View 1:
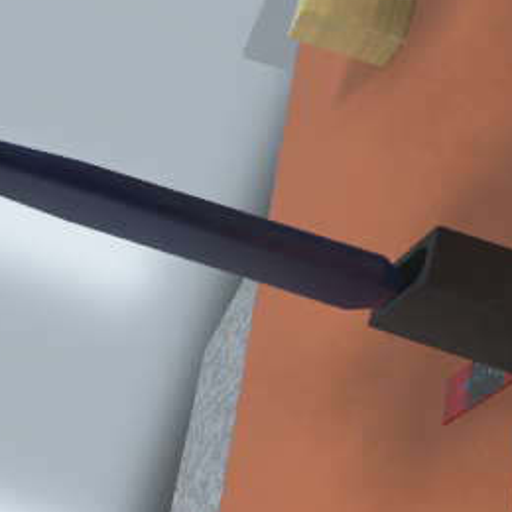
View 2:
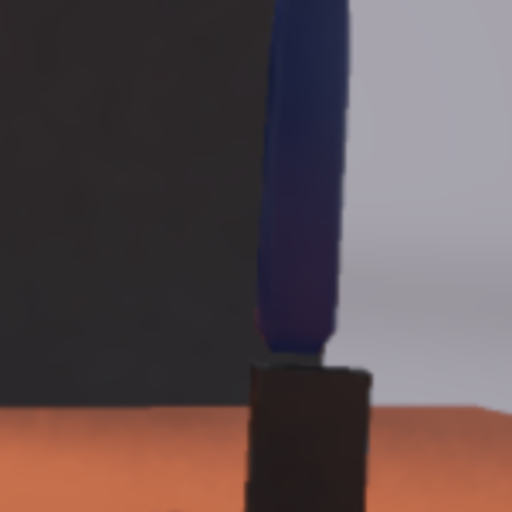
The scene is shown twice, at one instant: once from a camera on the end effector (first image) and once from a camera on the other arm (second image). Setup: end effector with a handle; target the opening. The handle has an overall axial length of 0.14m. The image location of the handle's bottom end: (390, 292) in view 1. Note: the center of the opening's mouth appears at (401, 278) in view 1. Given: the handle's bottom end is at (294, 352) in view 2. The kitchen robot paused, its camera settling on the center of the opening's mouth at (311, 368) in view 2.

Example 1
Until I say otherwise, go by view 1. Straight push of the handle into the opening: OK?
No. Shift the handle 2.4 mm up in the image and 4.1 mm farther from the camera. Then guide it straight in.
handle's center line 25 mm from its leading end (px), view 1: (228, 241)
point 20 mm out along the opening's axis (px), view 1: (274, 237)
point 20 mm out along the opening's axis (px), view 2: (317, 244)
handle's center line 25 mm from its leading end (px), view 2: (302, 201)
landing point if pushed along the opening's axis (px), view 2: (293, 364)
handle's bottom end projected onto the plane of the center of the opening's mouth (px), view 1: (403, 296)

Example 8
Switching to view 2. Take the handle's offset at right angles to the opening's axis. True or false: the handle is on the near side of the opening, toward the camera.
False

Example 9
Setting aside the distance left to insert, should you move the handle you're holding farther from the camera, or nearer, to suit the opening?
Nearer
